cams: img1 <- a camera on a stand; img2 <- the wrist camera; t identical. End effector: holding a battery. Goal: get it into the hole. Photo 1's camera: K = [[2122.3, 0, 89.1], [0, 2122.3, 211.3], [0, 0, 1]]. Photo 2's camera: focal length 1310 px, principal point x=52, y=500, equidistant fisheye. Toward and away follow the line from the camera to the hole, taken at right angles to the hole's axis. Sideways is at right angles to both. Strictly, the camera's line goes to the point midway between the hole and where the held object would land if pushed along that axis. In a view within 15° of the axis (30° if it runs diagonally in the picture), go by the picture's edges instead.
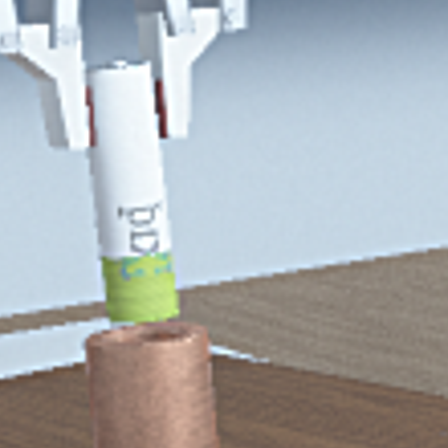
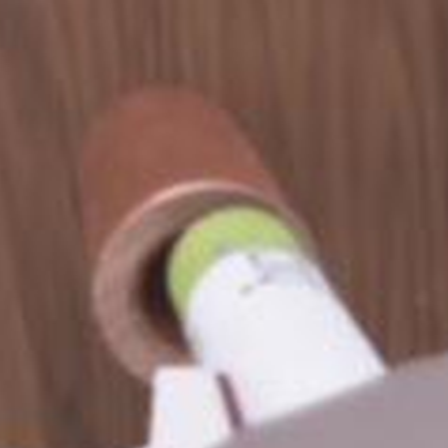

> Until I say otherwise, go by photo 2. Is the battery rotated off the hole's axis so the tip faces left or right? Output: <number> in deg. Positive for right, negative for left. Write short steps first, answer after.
Tip at x=236, y=273
30 mm back along its center line: x=280, y=359
If it were straight, that would be at x=273, y=358
The difference has a component of 6.4 px right
At about 8.78 px/mm, that's 6.4 / 8.78 = 0.7 mm
Its tail end leans asin(0.7 / 30) = 1° that way, so its tip points left
=> -1
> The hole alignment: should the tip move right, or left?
left
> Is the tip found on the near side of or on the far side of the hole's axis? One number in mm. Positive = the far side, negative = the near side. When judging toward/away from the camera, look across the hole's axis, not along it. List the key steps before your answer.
Photo 2: tip at x=236, y=273, hole at x=210, y=295
Photo 1: tip at x=143, y=317, hole at x=145, y=333
Let g be the gap along the axis, d the offset away from photo 2's camera, and s the offset to the right in photo 2
s ≈ 4.4 mm
In photo 2 it looks -1.7 mm out along the axis: 0.36 g + 0.93 d - 0.03 s = -1.7
In photo 1 it looks 4.2 mm out along the axis: 0.98 g + 0.12 d - 0.13 s = 4.2
Solving: g = 5.3 mm, d = -3.7 mm
=> -3.7
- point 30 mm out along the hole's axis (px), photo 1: x=135, y=219
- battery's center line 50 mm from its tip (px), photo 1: x=120, y=124
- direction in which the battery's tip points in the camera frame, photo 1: [0.12, 0.99, 0.12]
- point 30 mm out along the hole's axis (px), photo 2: x=241, y=381
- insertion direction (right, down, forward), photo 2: [-0.01, -0.48, 0.88]
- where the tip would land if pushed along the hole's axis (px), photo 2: x=230, y=261
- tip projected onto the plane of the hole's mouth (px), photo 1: x=145, y=337
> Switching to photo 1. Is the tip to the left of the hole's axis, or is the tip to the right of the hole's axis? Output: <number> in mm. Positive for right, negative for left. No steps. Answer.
-0.2
